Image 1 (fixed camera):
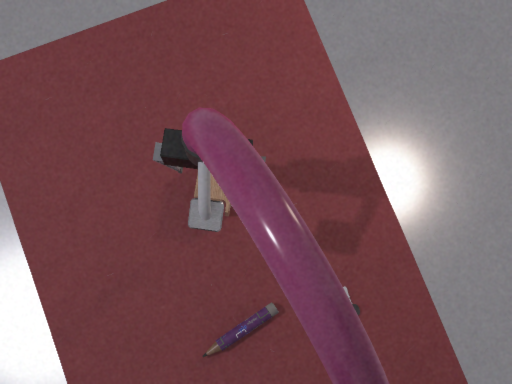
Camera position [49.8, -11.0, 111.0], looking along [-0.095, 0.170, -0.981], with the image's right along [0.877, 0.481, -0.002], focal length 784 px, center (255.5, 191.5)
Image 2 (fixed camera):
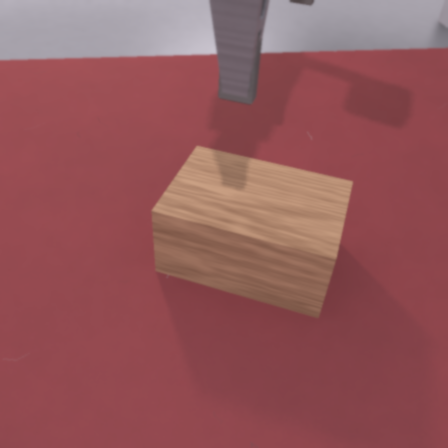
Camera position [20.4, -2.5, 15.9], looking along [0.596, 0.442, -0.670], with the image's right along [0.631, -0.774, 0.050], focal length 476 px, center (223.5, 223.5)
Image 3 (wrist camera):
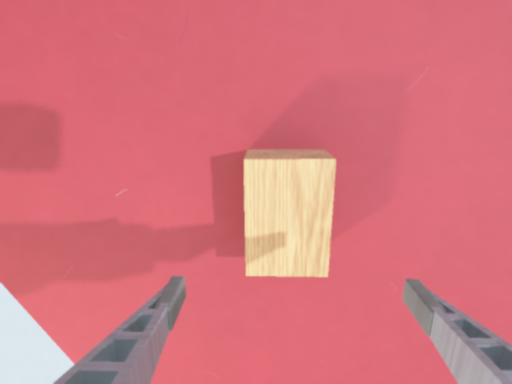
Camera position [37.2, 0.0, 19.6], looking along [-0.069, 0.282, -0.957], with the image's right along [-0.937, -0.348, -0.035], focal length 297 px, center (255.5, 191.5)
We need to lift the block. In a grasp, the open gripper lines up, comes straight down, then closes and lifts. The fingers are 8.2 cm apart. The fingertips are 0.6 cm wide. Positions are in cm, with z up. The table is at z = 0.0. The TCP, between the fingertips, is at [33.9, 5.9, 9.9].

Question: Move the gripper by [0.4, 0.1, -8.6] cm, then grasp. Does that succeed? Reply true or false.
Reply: true

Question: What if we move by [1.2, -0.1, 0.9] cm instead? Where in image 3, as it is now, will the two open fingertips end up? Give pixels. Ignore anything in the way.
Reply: [148, 287] and [384, 291]

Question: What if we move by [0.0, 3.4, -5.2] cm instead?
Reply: [192, 280] and [334, 282]

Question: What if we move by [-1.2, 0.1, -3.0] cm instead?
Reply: [225, 259] and [397, 261]

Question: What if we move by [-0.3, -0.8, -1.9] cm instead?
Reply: [208, 249] and [398, 250]
